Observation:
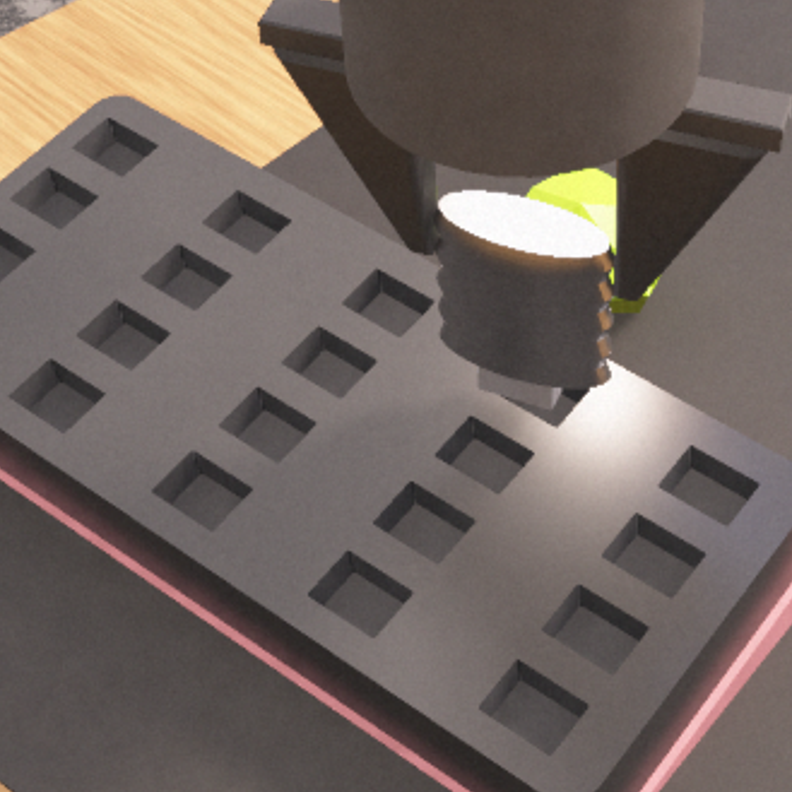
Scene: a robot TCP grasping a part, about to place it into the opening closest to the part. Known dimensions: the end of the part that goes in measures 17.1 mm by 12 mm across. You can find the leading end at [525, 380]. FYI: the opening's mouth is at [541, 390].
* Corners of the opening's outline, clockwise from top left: [527, 352], [591, 388], [557, 428], [492, 391]
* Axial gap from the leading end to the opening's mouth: 9 mm
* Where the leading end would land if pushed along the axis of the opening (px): [528, 404]
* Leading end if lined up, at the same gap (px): [539, 366]

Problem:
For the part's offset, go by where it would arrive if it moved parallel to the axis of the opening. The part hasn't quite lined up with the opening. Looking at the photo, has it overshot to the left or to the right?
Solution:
It has overshot to the left.

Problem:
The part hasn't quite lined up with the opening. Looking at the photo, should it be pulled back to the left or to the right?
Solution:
It should be pulled back to the right.

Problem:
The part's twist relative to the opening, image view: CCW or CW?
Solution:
CCW

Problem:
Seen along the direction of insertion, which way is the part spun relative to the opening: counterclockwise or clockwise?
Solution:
It's spun counterclockwise.

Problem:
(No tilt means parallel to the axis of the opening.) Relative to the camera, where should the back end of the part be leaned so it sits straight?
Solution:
Toward the camera

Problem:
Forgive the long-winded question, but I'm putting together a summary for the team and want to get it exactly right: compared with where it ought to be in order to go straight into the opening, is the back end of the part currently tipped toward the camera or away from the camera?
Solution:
Away

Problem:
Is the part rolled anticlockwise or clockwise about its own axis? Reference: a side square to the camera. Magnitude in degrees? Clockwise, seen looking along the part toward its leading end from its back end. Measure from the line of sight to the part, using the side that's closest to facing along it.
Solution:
22° clockwise

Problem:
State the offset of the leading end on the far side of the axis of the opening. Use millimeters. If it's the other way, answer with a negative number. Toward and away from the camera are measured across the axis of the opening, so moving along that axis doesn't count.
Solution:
-3

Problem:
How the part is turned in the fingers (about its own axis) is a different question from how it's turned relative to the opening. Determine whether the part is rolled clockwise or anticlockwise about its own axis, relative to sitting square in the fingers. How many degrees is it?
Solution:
4° clockwise
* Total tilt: 6°
